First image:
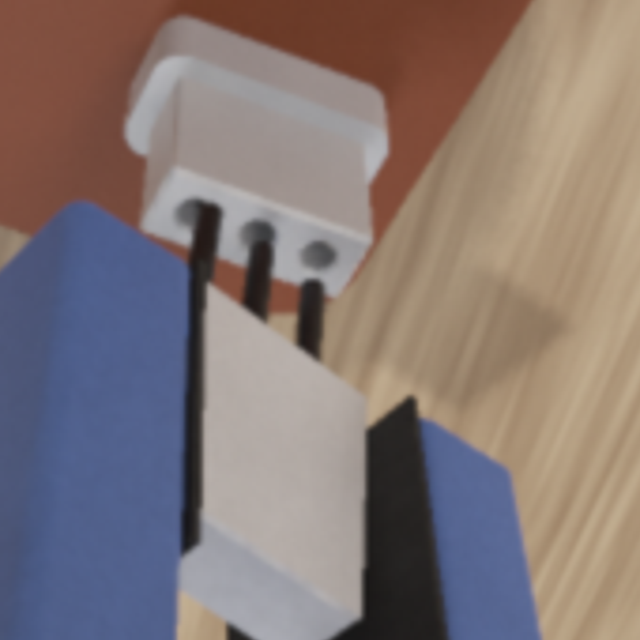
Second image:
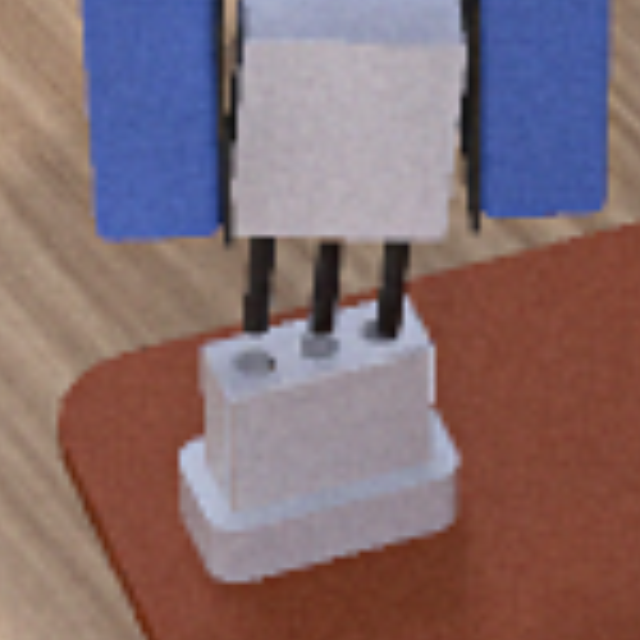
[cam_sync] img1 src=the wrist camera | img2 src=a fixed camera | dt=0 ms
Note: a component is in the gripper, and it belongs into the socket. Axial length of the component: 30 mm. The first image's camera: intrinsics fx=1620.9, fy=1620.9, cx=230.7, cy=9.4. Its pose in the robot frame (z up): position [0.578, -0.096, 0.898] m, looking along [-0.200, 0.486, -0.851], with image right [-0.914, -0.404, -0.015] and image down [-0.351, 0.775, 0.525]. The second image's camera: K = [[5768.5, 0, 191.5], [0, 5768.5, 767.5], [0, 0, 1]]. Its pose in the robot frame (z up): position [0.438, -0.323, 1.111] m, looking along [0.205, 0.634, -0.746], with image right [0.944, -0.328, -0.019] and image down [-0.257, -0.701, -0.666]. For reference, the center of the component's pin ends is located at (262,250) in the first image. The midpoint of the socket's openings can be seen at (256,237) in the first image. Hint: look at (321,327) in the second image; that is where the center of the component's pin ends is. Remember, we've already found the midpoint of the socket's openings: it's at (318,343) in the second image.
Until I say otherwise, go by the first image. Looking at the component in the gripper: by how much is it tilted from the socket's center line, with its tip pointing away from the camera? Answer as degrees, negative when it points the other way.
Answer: 2
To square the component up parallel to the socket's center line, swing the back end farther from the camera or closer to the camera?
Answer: farther
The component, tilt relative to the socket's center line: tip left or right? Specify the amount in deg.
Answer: 4° right
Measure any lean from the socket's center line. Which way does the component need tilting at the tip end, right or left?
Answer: Left
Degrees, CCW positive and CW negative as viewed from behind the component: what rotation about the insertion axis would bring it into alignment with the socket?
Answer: 16°
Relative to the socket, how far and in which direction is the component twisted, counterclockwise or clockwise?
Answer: It's twisted 16° clockwise.
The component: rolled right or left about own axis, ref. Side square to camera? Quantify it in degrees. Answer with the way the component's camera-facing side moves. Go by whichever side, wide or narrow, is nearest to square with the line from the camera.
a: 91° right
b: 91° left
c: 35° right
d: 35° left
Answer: c
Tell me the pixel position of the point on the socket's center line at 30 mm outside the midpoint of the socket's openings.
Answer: (255,557)
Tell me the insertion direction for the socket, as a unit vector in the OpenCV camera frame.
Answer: [0.02, -0.53, 0.85]
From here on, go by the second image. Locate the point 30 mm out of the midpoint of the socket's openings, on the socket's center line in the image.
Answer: (316,46)
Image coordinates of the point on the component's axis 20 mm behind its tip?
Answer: (342,126)
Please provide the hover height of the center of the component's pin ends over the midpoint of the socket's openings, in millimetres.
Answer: 2.5
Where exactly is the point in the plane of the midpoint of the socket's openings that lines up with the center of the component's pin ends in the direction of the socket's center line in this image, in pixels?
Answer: (321,351)
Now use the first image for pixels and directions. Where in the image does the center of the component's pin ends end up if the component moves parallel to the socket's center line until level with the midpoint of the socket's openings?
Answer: (262,229)
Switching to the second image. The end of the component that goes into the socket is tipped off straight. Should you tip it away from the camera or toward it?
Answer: away
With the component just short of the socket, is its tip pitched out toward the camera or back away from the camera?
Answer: Out toward the camera
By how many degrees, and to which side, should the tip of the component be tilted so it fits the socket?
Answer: 4° to the right
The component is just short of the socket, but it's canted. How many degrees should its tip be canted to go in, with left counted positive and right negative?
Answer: -4°
